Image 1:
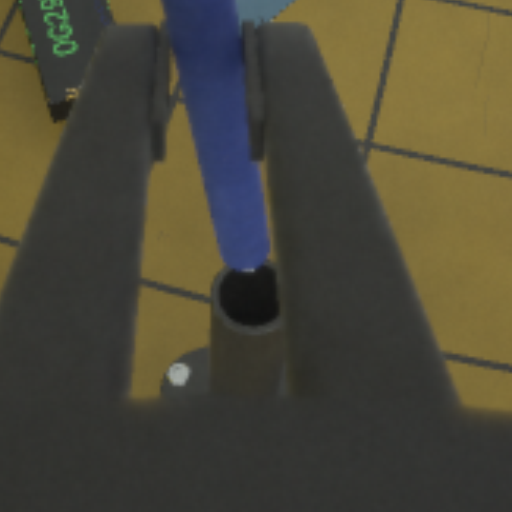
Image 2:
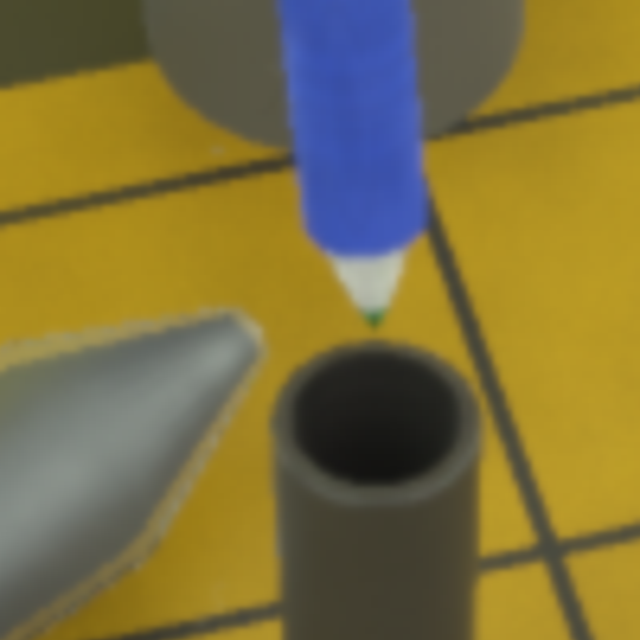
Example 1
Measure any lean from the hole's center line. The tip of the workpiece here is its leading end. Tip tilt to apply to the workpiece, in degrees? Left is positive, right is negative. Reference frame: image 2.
+3.3°
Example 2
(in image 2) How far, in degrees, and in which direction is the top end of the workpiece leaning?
3.3° to the left
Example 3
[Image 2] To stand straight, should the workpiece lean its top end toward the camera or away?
toward
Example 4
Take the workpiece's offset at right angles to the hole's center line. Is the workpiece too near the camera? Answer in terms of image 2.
No
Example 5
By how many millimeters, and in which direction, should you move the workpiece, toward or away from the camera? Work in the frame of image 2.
1.1 mm toward the camera
